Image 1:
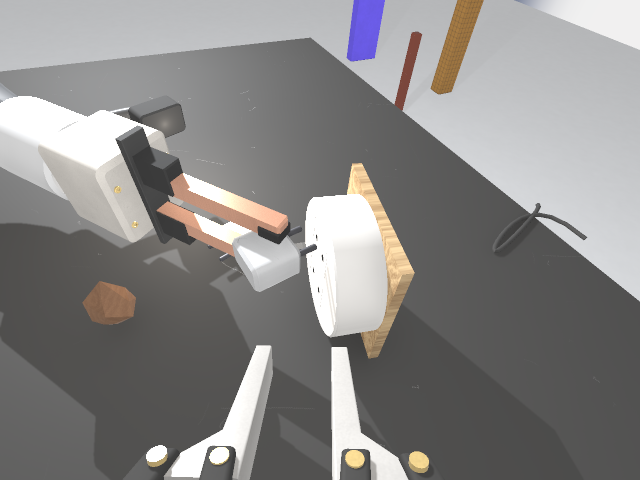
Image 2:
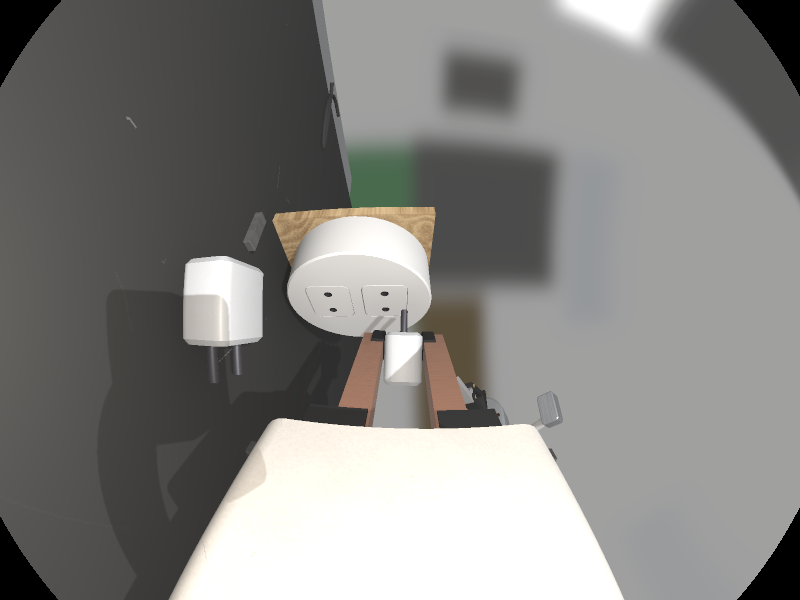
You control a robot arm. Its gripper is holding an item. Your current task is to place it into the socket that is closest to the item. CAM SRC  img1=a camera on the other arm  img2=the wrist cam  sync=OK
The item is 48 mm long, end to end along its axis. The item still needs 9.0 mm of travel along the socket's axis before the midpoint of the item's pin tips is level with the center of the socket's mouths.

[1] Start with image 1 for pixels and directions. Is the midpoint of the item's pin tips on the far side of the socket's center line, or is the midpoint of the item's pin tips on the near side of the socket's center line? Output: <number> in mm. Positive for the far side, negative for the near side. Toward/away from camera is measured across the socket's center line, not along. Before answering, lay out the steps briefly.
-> Image 1: tip at (308, 237), socket at (319, 247)
Image 2: tip at (404, 312), socket at (385, 301)
Let g be the gap along the axis, d the offset away from image 1's camera, and s the offset downward in image 1
s ≈ -8.2 mm
In image 1 it looks 6.8 mm out along the axis: 0.98 g + 0.2 d = 6.8
In image 2 it looks 12.8 mm across the axis (right is positive): -0.78 d - 0.62 s = 12.8
Solving: g = 9.0 mm, d = -9.9 mm
Final answer: -9.9

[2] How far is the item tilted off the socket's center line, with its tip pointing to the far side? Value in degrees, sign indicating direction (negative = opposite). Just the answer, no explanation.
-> 12

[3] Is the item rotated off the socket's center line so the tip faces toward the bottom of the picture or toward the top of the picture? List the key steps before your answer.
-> Tip at (308, 237)
30 mm back along its center line: (268, 255)
If it were straight, that would be at (263, 241)
The difference has a component of 13.6 px toward the bottom of the picture
At about 1.54 px/mm, that's 13.6 / 1.54 = 8.8 mm
Its tail end leans asin(8.8 / 30) = 17° that way, so its tip points toward the top of the picture
Final answer: up

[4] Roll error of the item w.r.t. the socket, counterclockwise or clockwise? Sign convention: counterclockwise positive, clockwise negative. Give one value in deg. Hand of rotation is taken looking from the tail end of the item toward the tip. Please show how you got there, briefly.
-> Across its tip, its midline runs from (299, 226) to (317, 248)
Matched to the socket, that would run from (299, 226) to (317, 248)
So it's rolled about 0°
Final answer: 0

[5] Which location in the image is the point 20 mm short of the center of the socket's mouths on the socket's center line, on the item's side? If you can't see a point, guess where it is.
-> (291, 250)

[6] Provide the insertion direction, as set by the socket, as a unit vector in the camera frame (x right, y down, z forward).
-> [0.97, -0.11, 0.20]

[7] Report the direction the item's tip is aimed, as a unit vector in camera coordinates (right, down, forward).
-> [0.84, -0.39, 0.38]

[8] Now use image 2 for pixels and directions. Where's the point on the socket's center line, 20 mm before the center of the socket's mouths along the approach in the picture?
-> (384, 327)

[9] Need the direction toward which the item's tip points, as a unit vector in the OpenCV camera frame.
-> [0.03, -0.97, 0.24]

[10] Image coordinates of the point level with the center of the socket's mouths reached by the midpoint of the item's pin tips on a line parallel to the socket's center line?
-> (403, 301)

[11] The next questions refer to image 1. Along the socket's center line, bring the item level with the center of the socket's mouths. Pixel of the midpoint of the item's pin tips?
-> (321, 235)
